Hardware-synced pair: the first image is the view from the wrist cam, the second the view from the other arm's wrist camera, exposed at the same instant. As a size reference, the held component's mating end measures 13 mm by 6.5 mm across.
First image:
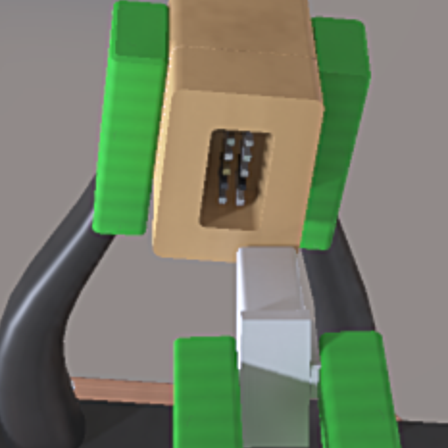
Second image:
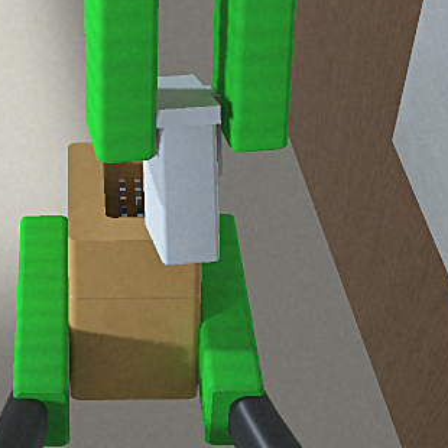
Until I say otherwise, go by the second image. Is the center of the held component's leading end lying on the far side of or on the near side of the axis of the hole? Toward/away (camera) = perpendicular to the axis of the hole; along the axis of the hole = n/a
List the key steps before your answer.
The second image: leading end at (181, 242), hole at (131, 187)
The first image: leading end at (266, 298), hole at (236, 180)
Let g be the gap along the axis, d the offset away from the second image's camera, and s the offset to the right in the second image
s ≈ 6.2 mm
In the second image it looks -6.1 mm out along the axis: 0.84 g + 0.54 d - 0.01 s = -6.1
In the first image it looks 13.2 mm out along the axis: 0.61 g - 0.77 d + 0.19 s = 13.2
Solving: g = 1.9 mm, d = -14.1 mm
Answer: Near side
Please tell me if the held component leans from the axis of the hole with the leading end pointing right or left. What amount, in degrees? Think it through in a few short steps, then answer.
Leading end at (181, 242)
10 mm back along its center line: (178, 159)
If it were straight, that would be at (183, 167)
The difference has a component of 4.5 px left
At about 8.8 px/mm, that's 4.5 / 8.8 = 0.5 mm
Its back end leans asin(0.5 / 10) = 3° that way, so its leading end points right
Answer: Right, 3°
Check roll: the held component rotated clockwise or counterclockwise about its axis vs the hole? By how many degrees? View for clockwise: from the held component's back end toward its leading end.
Counterclockwise, 6°
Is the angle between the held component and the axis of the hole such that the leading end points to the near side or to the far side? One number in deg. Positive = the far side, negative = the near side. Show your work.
Leading end at (181, 242)
10 mm back along its center line: (178, 159)
If it were straight, that would be at (183, 167)
The difference has a component of 10.7 px to the far side
At about 4.64 px/mm, that's 10.7 / 4.64 = 2.3 mm
Its back end leans asin(2.3 / 10) = 13° that way, so its leading end points to the near side
Answer: -13
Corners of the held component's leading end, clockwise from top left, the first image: (237, 245), (296, 245), (294, 350), (236, 350)
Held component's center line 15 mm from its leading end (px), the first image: (273, 368)
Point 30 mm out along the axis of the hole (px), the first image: (248, 381)
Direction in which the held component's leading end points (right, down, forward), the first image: [-0.01, -0.26, 0.96]
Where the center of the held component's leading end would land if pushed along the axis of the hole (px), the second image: (180, 256)
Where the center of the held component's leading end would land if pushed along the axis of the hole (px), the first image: (265, 287)
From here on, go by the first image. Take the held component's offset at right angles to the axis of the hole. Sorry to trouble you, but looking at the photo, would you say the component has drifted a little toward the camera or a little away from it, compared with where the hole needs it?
away
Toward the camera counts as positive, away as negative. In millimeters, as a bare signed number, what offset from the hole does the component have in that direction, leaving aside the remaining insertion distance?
-15.3
